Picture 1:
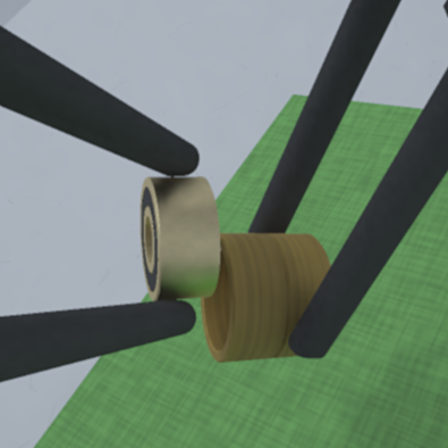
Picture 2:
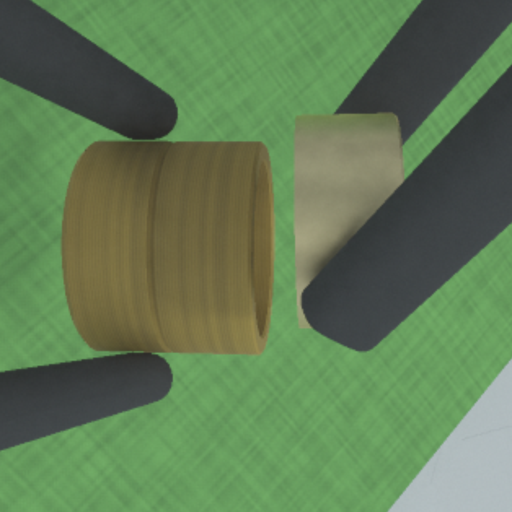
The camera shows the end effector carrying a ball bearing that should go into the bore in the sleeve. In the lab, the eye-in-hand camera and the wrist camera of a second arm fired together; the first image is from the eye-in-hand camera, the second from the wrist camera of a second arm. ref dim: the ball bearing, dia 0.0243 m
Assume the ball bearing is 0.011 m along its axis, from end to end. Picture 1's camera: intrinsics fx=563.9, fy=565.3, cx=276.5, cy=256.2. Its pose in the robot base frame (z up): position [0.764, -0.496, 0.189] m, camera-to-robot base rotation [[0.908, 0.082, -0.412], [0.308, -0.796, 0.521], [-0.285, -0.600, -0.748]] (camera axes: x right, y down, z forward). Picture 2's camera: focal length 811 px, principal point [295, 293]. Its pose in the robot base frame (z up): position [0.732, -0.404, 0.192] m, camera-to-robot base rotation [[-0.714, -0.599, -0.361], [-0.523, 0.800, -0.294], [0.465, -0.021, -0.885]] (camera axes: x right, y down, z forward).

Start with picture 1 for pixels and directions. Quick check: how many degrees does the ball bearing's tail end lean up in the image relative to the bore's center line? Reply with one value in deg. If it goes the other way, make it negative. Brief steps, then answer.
Leading end at [204, 236]
10 mm back along its center line: [154, 239]
If it were straight, that would be at [154, 237]
The difference has a component of 2.4 px down in the image
At about 5.11 px/mm, that's 2.4 / 5.11 = 0.5 mm
Its tail end leans asin(0.5 / 10) = 3° that way, so its leading end points up in the image
Answer: -3

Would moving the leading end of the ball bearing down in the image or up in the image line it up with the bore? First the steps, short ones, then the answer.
Leading end at [204, 236], bore at [215, 297]
Gap along the axis ≈ 6.1 mm
Pushed straight in, it lands at [232, 236]
Its miss has a component of 60.2 px up in the image
Scale that way ≈ 4.58 px/mm
Offset = 60.2 / 4.58 = 13.1 mm
Answer: Down

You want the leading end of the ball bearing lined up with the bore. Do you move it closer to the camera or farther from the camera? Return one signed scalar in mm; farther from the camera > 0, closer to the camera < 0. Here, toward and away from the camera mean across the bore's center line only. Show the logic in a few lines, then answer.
Picture 1: leading end at [204, 236], bore at [215, 297]
Picture 2: leading end at [298, 223], bore at [264, 249]
Let g be the gap along the axis, d the offset away from picture 1's camera, and s the offset downward in picture 1
s ≈ -13.1 mm
In picture 1 it looks 1.8 mm out along the axis: 0.97 g + 0.25 d + 0.01 s = 1.8
In picture 2 it looks -3.1 mm across the axis (down is positive): 0.76 d - 0.65 s = -3.1
Solving: g = 5.9 mm, d = -15.3 mm
Answer: 15.3
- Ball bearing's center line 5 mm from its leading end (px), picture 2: [342, 222]
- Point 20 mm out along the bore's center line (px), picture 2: [408, 251]
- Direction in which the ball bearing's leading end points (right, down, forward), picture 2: [-1.00, 0.01, 0.04]
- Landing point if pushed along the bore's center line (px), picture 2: [245, 222]
